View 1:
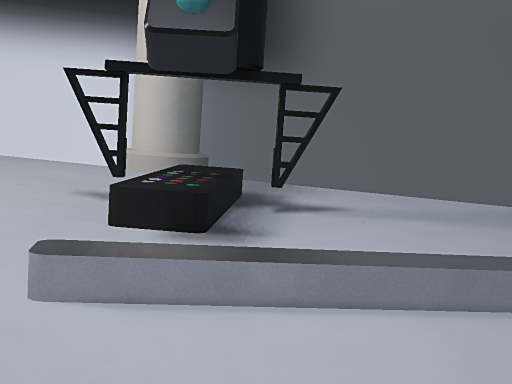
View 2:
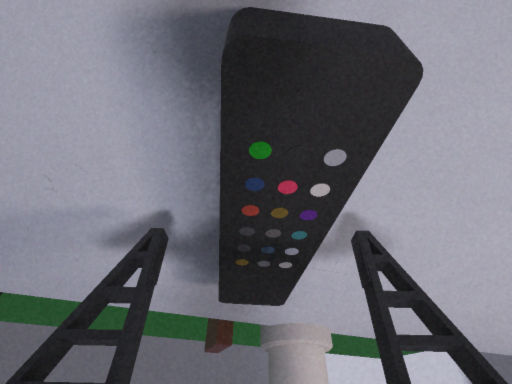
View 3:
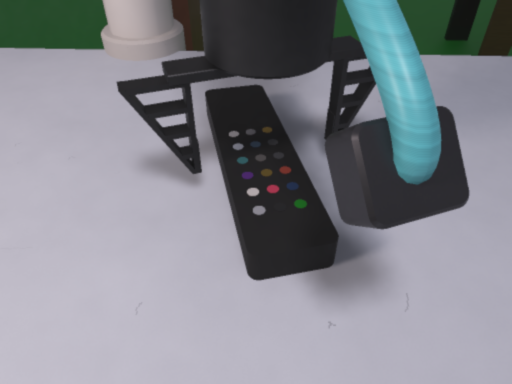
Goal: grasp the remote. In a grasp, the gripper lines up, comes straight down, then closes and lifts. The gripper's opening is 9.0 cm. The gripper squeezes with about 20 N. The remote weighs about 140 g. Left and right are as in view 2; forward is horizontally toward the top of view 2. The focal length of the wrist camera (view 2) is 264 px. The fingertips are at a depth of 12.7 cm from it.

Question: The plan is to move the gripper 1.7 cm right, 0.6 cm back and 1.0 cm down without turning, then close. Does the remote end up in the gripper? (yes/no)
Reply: yes

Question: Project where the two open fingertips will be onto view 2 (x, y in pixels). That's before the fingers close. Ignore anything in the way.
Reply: (207, 222) and (378, 224)
